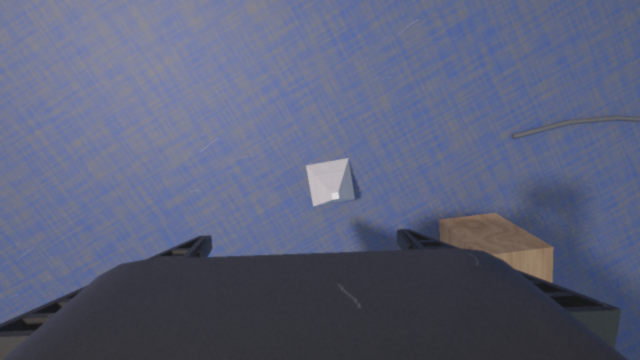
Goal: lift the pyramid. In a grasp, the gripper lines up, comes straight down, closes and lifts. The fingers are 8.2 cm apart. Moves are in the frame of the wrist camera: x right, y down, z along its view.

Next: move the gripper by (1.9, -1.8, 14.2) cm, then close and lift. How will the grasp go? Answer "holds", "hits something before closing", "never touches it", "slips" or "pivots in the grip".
holds
